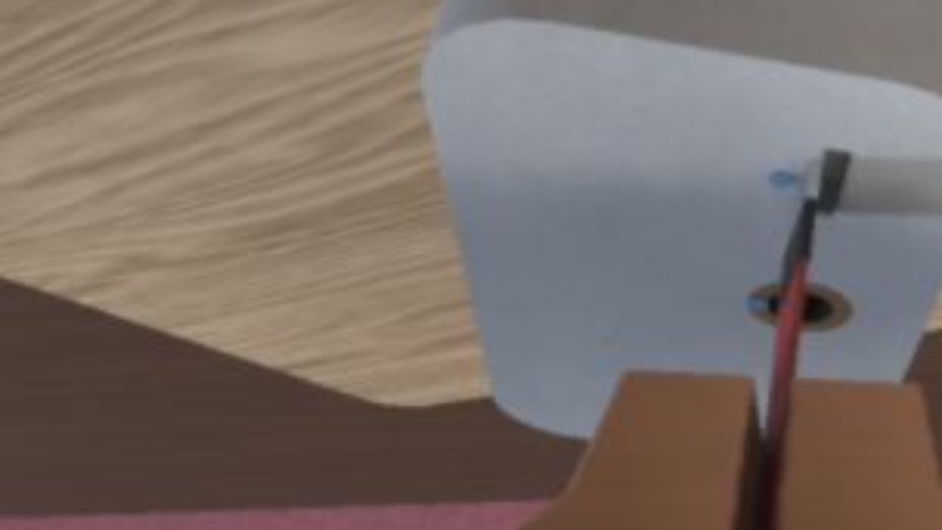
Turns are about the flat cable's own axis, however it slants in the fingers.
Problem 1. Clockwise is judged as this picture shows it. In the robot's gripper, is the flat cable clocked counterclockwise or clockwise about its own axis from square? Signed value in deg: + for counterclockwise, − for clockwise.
-14.5
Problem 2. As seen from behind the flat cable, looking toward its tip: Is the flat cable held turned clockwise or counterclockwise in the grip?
clockwise
